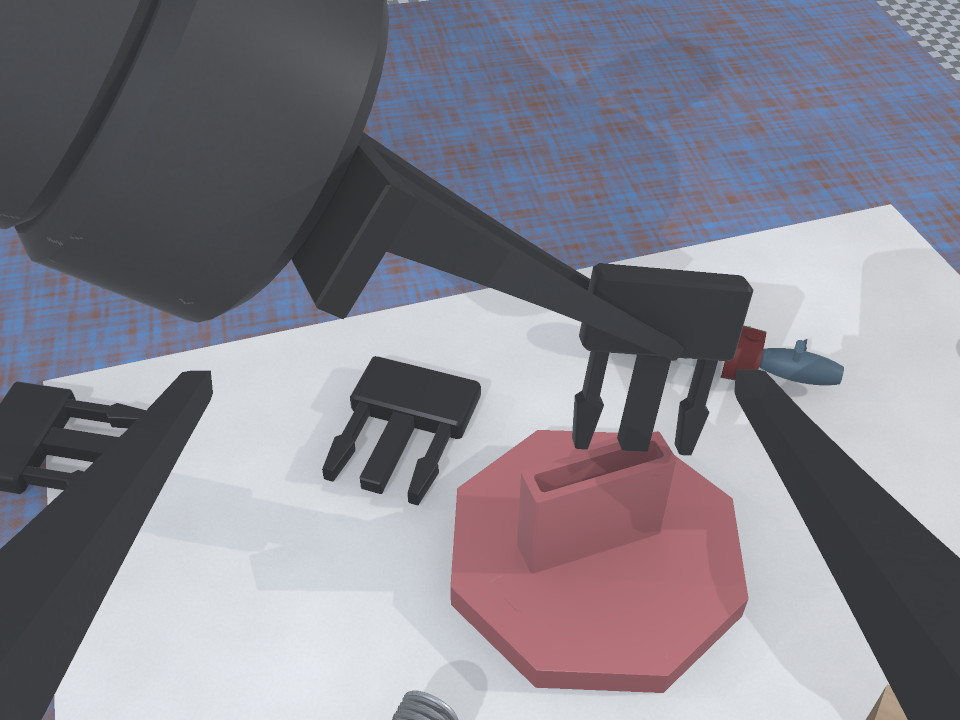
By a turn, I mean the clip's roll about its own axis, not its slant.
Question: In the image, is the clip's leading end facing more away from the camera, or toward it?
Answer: Away
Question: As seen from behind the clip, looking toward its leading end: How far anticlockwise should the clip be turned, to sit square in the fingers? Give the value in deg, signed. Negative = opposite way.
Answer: +16
